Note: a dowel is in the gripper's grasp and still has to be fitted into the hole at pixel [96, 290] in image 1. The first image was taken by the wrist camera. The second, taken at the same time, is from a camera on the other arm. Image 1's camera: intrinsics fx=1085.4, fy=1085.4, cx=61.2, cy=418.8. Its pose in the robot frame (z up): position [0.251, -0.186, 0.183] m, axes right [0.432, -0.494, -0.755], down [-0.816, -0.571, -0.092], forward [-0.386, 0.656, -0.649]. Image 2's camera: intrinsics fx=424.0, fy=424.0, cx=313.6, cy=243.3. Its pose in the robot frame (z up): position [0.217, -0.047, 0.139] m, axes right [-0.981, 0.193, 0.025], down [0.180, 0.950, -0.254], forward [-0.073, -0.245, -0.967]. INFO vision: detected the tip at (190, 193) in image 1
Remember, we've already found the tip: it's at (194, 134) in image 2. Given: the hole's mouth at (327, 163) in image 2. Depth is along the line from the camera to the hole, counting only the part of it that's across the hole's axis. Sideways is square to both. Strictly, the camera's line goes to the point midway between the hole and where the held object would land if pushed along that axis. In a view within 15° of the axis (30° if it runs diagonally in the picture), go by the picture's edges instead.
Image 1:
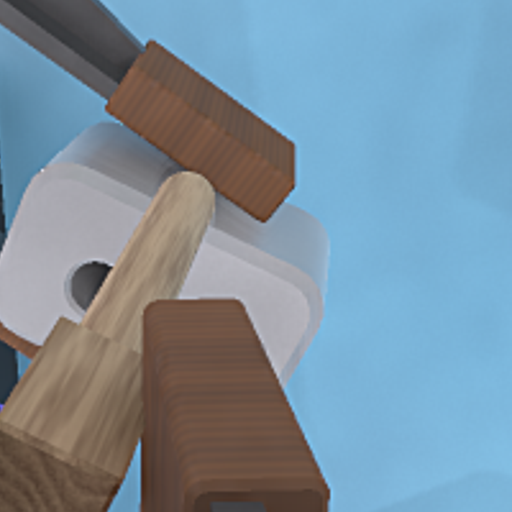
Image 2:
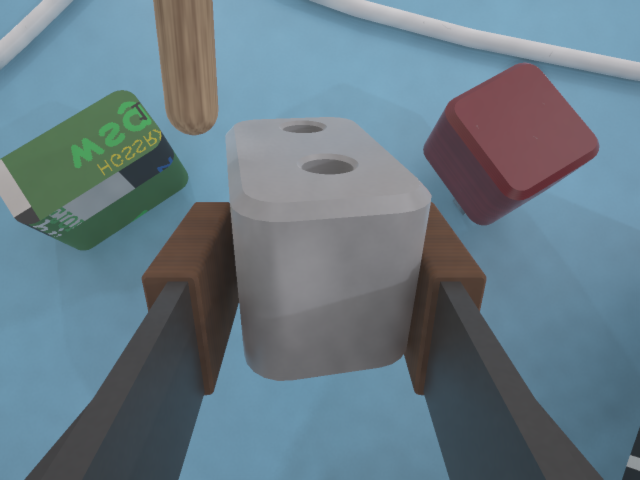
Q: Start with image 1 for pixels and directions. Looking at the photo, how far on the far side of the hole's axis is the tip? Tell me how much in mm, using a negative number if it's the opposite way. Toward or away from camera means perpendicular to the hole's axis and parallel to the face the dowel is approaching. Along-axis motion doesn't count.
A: -20.5
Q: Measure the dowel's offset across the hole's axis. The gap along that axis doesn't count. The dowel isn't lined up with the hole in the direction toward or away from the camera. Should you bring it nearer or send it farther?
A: Farther
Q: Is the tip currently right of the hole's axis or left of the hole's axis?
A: right
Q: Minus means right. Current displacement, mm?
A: -4.2 mm
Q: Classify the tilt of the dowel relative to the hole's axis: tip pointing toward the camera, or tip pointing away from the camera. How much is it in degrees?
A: toward, 2 deg
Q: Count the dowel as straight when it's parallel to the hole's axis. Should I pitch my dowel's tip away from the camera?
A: Yes.
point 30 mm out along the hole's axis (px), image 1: (42, 373)
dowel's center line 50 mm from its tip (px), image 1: (108, 354)
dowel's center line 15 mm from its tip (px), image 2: (185, 26)
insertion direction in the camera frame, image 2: [-0.01, 0.87, 0.50]
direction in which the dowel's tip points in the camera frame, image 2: [-0.05, 0.87, 0.48]
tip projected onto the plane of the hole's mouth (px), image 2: (197, 156)
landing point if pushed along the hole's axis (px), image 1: (194, 186)
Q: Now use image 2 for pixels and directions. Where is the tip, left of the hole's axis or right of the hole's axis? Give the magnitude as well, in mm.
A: left, 20.4 mm
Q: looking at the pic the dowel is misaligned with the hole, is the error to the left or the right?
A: to the left
